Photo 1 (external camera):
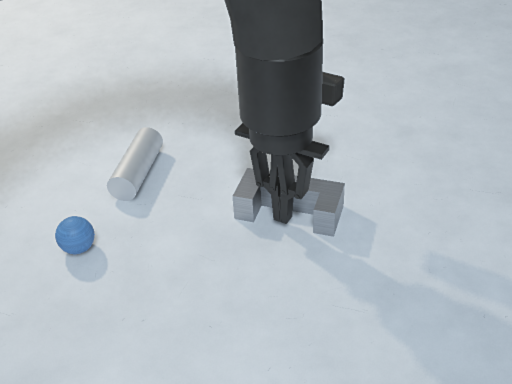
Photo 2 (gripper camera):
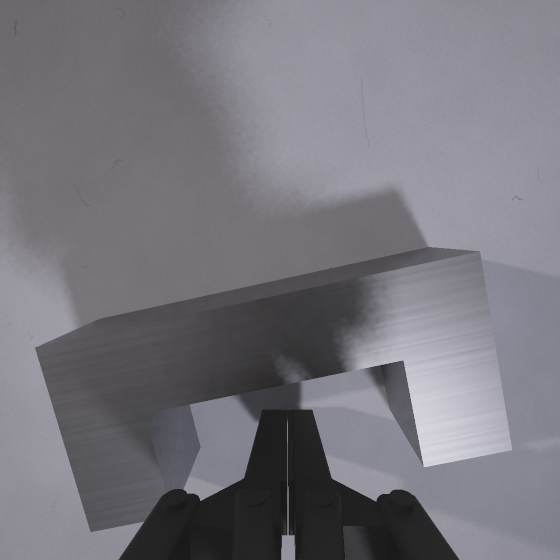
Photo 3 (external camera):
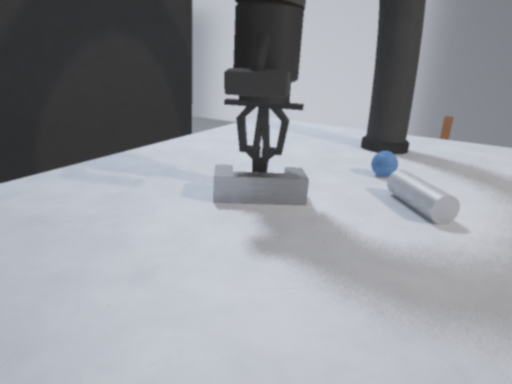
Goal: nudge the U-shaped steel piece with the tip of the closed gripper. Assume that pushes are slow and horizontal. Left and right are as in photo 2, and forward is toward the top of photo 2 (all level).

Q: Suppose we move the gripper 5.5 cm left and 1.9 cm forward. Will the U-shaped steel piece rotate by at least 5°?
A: Yes.
